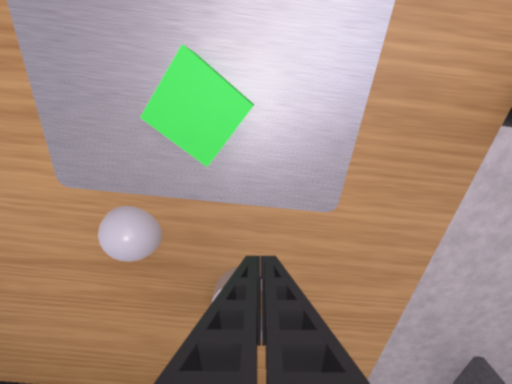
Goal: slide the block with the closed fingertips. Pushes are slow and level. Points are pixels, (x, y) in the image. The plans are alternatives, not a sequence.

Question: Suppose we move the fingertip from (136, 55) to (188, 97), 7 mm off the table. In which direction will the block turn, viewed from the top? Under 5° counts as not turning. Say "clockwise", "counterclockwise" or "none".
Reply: none

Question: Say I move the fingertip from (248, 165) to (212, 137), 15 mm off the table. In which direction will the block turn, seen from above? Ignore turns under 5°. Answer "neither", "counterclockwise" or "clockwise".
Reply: clockwise

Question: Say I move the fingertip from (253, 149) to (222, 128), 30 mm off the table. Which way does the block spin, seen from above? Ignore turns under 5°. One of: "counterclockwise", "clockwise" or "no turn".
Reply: no turn

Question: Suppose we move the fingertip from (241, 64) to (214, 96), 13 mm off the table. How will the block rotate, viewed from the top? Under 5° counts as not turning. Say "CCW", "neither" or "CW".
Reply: neither

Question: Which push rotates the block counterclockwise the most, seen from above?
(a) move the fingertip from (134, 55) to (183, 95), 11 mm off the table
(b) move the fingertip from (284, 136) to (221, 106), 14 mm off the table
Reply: (b)
